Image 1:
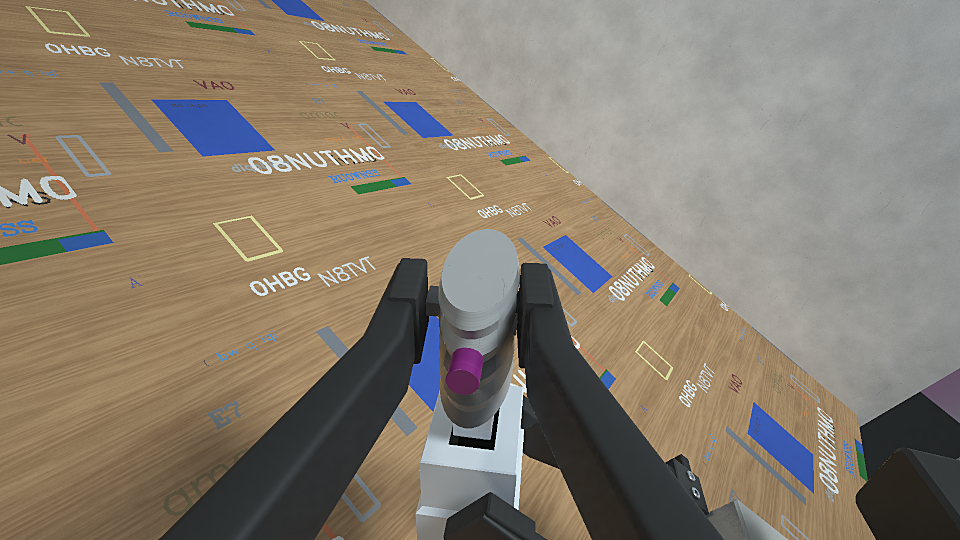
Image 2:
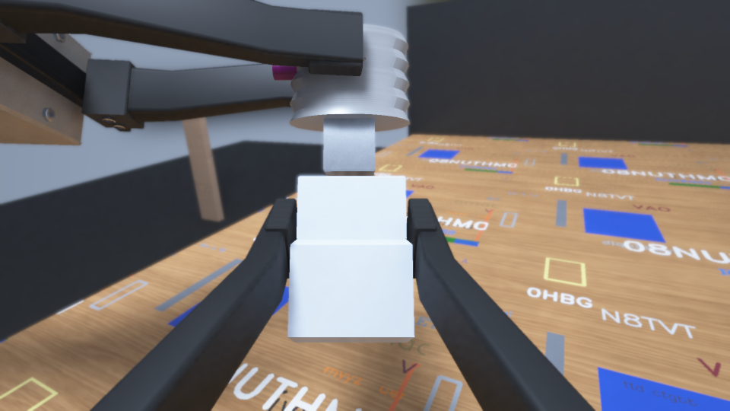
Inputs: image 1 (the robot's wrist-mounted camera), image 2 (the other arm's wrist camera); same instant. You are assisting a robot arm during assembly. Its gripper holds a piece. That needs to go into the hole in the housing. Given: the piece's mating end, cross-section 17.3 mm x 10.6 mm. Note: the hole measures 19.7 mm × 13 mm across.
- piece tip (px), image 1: [475, 415]
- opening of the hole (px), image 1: [476, 420]
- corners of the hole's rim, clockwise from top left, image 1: [459, 394], [501, 399], [494, 450], [448, 444]
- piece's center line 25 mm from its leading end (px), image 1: [478, 348]
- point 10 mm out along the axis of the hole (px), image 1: [476, 395]
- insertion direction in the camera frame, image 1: [-0.02, 0.87, 0.50]
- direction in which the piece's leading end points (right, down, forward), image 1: [-0.03, 0.87, 0.50]
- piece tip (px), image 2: [349, 174]
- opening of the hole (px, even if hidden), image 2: [352, 184]
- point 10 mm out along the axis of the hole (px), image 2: [353, 156]
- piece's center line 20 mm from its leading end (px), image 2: [349, 119]
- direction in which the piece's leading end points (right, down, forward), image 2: [0.00, 0.99, -0.15]
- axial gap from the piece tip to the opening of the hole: 3 mm
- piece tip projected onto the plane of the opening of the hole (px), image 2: [349, 184]
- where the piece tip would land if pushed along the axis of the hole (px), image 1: [475, 423]
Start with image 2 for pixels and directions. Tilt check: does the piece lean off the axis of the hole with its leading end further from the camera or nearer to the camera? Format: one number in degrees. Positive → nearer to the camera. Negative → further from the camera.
0
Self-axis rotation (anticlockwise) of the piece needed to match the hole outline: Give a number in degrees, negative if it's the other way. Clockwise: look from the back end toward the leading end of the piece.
0
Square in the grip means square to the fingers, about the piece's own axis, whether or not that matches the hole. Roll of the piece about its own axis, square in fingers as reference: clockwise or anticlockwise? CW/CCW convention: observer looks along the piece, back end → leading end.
clockwise
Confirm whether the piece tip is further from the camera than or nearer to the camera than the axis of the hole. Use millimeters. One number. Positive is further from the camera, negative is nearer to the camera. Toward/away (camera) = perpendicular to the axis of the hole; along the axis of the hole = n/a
0
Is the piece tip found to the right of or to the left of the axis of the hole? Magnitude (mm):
1 mm left
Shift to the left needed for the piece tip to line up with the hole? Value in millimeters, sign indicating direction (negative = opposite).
-1
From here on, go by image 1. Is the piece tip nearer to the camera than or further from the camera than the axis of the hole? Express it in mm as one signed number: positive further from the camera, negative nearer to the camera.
-1
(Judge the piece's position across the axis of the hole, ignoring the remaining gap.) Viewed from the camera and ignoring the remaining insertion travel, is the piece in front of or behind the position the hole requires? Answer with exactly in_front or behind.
in_front
